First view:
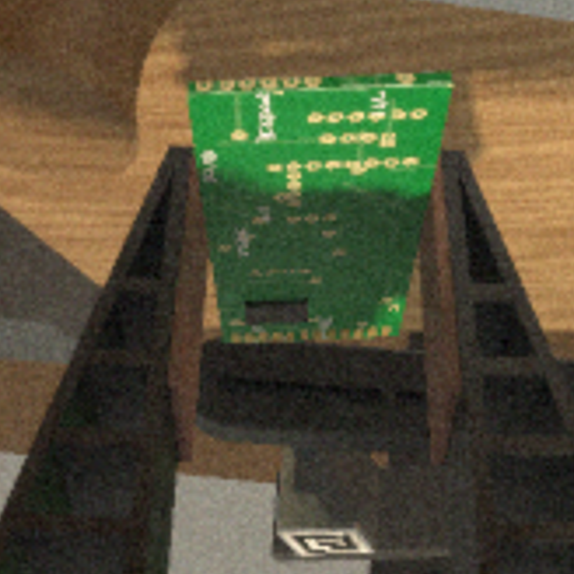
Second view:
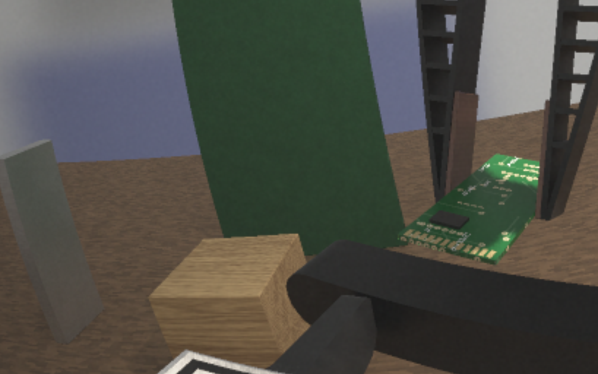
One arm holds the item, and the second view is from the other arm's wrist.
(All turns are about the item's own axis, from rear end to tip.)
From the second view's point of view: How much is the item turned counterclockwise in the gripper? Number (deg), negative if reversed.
-3.9

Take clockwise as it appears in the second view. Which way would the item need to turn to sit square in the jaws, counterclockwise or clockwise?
Counterclockwise

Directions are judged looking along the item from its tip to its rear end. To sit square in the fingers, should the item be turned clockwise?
No
